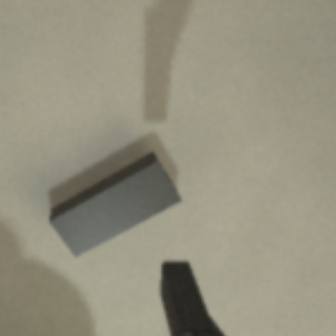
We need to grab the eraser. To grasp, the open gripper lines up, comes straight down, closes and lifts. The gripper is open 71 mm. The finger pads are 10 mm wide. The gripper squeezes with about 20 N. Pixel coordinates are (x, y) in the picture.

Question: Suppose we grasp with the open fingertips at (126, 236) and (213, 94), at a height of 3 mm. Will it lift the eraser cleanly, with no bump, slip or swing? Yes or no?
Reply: No
